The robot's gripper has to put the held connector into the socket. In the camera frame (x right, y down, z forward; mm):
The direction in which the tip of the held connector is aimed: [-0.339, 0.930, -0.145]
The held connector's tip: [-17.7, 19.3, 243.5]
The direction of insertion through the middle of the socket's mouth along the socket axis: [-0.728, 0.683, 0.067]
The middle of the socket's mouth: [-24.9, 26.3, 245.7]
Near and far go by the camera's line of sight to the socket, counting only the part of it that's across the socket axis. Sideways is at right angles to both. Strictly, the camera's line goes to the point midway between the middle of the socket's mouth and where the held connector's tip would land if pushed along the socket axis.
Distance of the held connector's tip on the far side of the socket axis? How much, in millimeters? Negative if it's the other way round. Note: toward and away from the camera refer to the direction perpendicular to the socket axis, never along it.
-2
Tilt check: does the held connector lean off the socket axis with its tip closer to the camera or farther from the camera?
closer
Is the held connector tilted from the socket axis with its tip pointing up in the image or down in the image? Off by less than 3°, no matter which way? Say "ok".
down
